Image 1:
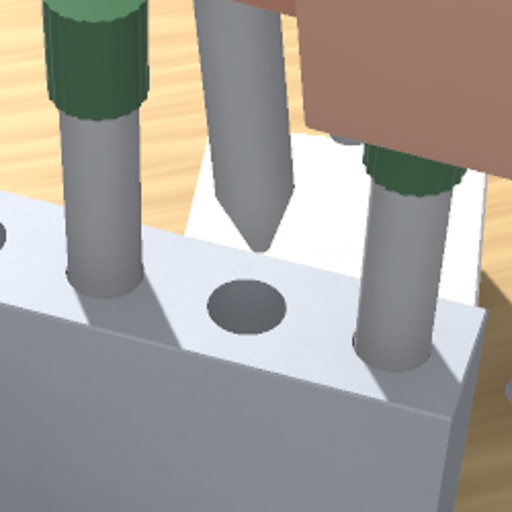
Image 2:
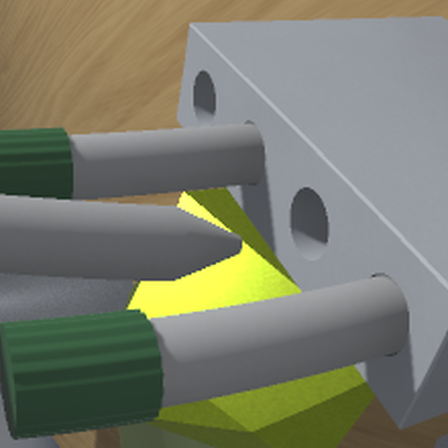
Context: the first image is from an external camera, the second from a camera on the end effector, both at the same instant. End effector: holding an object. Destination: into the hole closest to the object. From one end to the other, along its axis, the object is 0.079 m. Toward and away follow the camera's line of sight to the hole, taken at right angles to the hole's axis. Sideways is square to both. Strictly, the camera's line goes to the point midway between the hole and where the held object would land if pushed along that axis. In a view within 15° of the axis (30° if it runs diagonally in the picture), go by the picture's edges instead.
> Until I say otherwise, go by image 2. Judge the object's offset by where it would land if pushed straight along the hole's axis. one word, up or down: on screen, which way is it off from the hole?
down
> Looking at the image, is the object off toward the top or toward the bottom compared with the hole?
It's off toward the bottom of the image.
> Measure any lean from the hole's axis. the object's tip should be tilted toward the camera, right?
no
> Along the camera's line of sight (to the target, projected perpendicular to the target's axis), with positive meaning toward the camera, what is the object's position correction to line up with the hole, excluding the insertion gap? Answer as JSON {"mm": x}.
{"mm": -1}
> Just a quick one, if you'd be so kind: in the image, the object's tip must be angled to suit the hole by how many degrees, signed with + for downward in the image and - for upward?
-8°
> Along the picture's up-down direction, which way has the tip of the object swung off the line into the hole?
Downward
